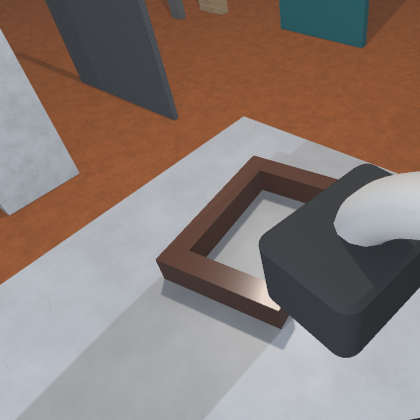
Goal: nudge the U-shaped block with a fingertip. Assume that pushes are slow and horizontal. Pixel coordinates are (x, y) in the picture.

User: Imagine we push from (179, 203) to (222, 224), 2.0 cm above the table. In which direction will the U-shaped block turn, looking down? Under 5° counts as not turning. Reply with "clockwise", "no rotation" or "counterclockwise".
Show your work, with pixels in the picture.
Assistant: In the picture, it goes mostly right.
The center of mass is at (250, 223). Projected to the push's height, it's at (249, 218).
The push's line passes below the center of mass.
Pushing right, below the center of mass, turns it counterclockwise.
Answer: counterclockwise
